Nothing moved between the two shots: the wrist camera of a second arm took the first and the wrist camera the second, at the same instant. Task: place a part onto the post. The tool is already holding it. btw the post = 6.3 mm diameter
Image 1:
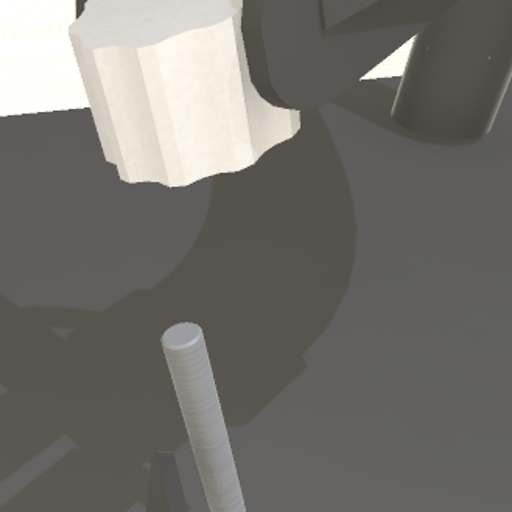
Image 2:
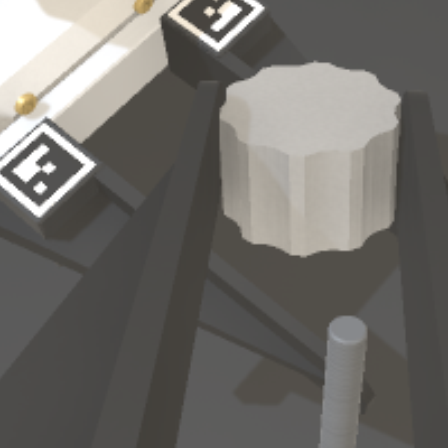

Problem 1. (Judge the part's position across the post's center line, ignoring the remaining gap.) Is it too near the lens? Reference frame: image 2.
Yes

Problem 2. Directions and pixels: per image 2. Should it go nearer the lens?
No

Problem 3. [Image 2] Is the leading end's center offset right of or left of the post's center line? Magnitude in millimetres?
left, 7.0 mm

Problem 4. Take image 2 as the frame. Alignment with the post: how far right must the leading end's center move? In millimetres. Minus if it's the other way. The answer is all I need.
7.0

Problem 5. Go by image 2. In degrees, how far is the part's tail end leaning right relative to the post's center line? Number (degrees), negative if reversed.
-3

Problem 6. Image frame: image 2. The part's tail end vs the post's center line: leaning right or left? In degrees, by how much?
left, 3°
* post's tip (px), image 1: (180,333)
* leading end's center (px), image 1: (203,128)
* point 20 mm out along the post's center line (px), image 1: (149,215)
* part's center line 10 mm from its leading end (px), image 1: (186,44)
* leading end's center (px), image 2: (310,200)
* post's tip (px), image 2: (348,328)
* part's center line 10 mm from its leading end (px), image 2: (310,140)
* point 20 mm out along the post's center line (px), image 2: (357,232)
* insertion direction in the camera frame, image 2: [-0.05, 0.84, 0.55]
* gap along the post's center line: 29.9 mm
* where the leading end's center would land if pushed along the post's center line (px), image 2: (301,352)
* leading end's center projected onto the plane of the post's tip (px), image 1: (242,326)

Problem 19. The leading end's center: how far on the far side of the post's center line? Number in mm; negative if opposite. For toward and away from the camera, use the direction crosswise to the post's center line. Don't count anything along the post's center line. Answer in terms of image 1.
-2.1
